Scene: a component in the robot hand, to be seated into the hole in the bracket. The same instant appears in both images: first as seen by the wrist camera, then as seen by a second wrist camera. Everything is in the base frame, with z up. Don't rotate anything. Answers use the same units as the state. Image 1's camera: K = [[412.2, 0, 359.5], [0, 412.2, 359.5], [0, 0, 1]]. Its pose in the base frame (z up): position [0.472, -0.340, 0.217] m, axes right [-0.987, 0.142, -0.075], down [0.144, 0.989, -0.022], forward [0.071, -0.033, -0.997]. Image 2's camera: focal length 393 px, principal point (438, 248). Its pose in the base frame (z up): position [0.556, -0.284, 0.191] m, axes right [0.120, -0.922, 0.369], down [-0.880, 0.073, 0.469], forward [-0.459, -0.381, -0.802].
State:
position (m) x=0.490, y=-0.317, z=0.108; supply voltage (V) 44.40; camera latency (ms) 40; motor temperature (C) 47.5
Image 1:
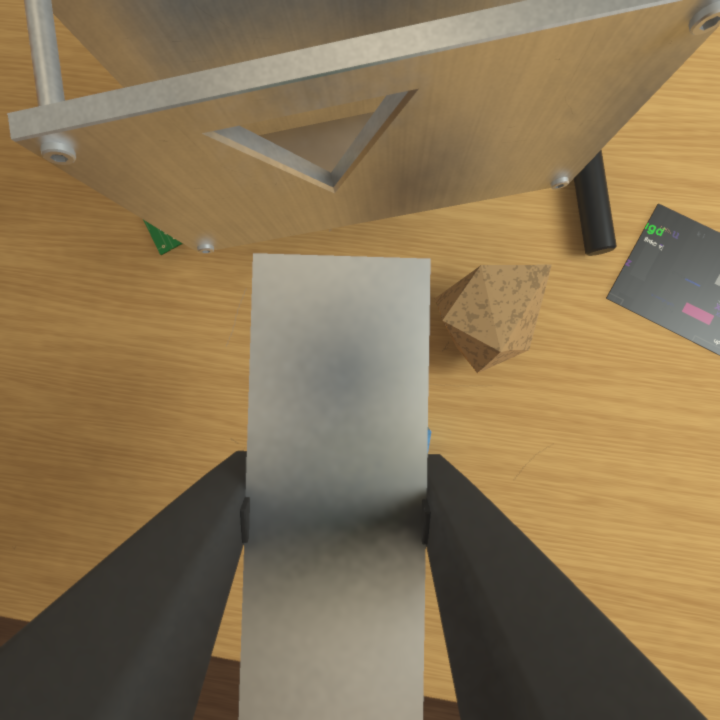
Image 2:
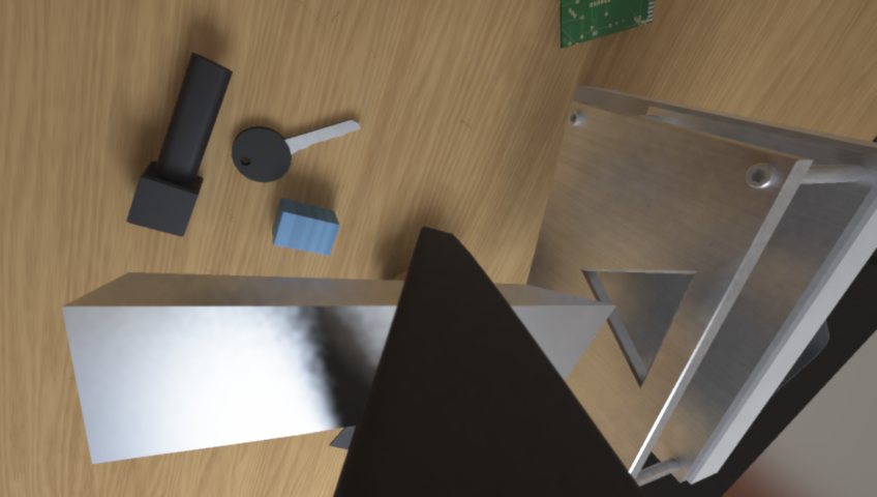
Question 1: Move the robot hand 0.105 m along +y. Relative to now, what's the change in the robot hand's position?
x=0.000, y=0.105, z=0.000
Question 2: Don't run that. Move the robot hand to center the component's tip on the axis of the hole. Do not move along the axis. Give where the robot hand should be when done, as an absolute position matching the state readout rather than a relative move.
x=0.491, y=-0.317, z=0.107
